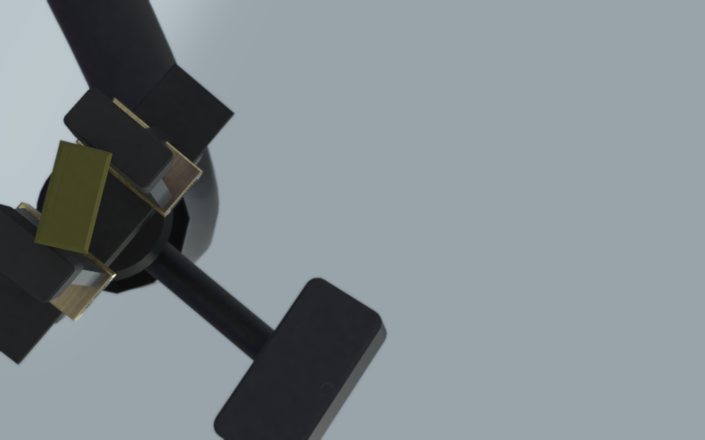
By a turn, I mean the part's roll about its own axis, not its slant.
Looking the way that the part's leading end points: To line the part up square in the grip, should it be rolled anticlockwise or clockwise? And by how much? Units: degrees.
26.3° anticlockwise
